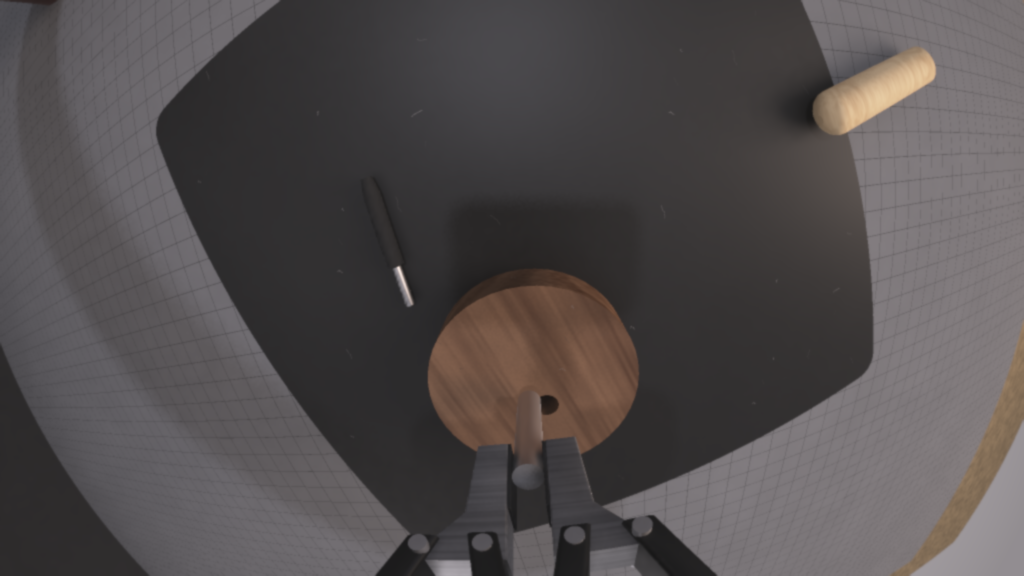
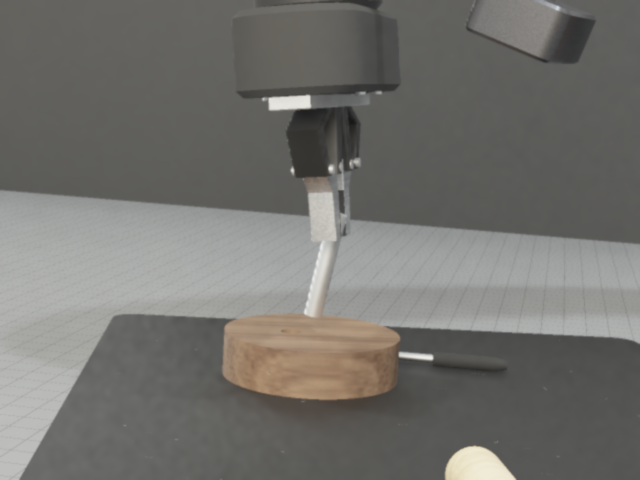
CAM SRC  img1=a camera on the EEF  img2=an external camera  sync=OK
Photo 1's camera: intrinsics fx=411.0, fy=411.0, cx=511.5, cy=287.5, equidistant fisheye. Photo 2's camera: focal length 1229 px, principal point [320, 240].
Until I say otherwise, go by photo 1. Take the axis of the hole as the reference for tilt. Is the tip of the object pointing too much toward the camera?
No

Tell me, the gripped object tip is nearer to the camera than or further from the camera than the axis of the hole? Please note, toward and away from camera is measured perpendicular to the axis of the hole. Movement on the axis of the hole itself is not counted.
nearer

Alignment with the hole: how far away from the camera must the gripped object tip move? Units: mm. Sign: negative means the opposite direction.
8

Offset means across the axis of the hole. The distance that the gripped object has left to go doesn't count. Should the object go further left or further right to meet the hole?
right

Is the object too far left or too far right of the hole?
left
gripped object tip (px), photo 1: [529, 400]
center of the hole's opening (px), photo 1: [546, 405]
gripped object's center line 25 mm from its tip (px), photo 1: [528, 432]
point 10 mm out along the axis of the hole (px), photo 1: [547, 420]
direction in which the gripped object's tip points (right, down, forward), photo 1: [0.04, -0.15, 0.99]
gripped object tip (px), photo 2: [313, 314]
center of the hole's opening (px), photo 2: [291, 331]
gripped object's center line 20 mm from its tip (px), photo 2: [322, 275]
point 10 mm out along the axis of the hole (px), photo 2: [292, 310]
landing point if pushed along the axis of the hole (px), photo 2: [312, 330]
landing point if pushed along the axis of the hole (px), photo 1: [528, 389]
